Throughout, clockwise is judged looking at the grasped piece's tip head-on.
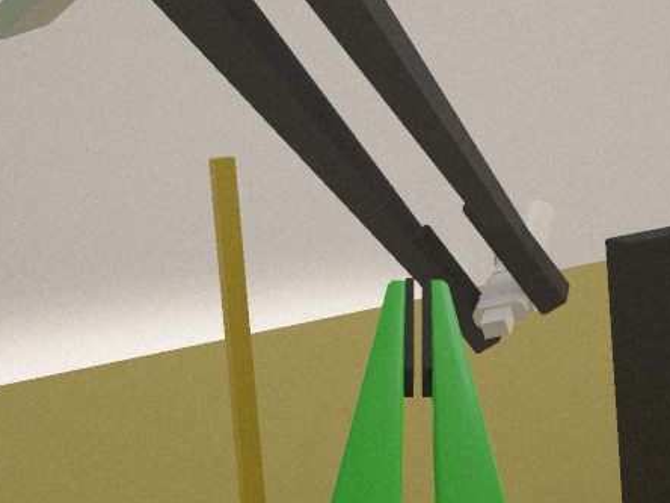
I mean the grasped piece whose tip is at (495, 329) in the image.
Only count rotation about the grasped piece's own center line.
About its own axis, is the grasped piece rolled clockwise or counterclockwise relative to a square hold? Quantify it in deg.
Clockwise, 19°

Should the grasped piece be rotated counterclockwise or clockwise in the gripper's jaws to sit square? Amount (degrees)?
Counterclockwise, 19°
